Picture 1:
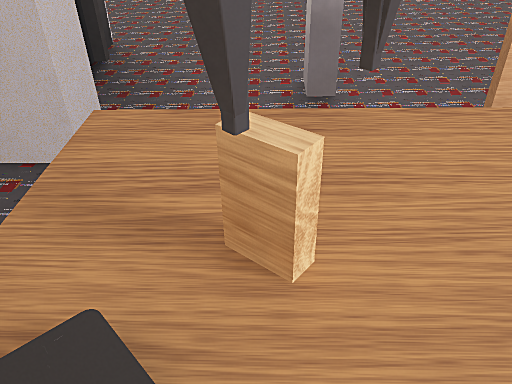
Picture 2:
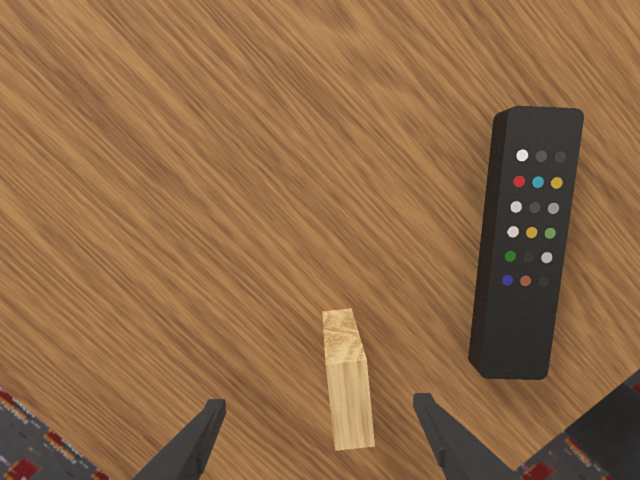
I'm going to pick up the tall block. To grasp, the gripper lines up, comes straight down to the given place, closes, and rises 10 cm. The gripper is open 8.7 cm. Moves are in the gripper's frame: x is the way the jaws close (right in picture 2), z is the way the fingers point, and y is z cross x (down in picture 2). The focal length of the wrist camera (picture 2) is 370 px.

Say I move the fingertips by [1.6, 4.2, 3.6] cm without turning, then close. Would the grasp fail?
Yes.

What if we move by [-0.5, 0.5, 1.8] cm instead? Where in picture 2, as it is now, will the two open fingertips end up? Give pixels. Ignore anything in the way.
[224, 394] and [393, 389]

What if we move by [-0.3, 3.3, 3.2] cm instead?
[238, 427] and [392, 422]

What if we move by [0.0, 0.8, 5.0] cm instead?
[246, 369] and [390, 365]

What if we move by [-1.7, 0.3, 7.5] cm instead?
[226, 343] and [357, 339]

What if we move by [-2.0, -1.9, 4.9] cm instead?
[209, 327] and [357, 323]

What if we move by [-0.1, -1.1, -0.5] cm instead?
[220, 389] and [415, 384]

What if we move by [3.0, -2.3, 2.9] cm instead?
[292, 332] and [455, 328]
